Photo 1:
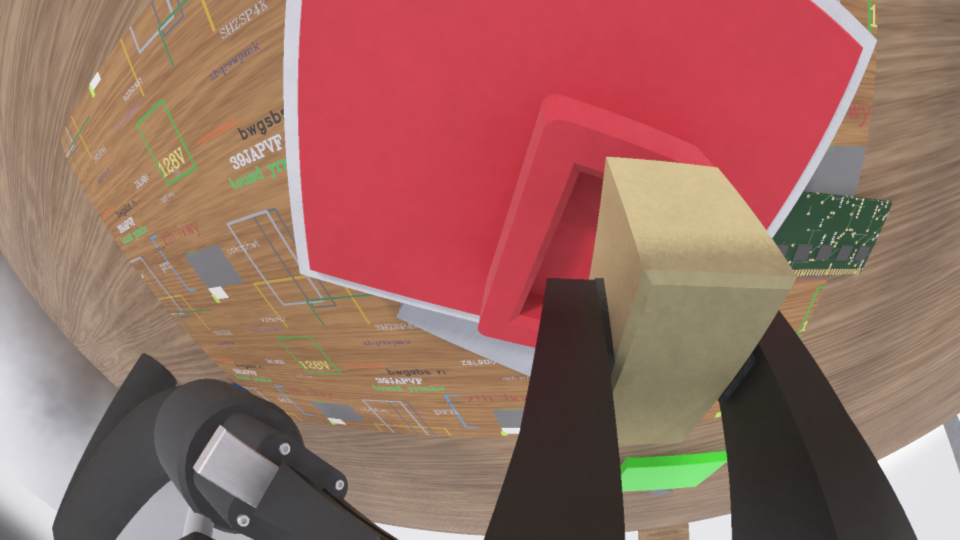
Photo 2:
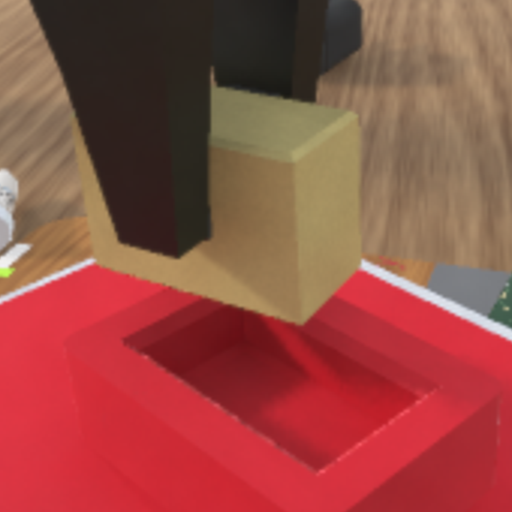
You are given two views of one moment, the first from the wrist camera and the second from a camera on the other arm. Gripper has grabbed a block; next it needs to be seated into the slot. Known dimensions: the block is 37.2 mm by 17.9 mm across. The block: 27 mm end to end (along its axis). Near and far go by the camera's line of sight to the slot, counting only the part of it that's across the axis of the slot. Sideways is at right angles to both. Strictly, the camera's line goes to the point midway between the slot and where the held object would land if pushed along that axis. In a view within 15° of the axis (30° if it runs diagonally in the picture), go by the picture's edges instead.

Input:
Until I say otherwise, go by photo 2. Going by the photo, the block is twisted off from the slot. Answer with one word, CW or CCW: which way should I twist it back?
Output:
CW
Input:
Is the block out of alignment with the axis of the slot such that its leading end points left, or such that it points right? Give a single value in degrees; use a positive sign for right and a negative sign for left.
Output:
0
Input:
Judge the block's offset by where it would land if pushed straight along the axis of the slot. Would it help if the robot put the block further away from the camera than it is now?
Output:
No
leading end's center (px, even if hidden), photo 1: [641, 257]
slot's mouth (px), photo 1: [592, 272]
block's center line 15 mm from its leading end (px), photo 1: [659, 321]
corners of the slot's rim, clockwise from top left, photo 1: [580, 175], [679, 210], [597, 339], [518, 320]
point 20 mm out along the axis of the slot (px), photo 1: [600, 347]
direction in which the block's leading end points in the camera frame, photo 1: [0.14, -0.65, 0.75]
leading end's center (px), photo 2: [227, 270]
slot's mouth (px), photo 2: [274, 362]
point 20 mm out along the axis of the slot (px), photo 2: [266, 246]
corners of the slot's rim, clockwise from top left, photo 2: [136, 339], [240, 286], [422, 387], [317, 460]
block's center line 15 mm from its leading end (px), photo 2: [219, 183]
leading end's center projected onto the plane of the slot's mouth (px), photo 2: [232, 320]
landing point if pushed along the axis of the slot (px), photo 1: [632, 227]
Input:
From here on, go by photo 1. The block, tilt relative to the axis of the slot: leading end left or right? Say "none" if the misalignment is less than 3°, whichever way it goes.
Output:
none
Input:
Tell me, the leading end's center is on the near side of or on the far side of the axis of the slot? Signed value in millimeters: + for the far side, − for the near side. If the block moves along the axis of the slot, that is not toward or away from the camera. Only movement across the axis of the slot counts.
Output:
-9.2
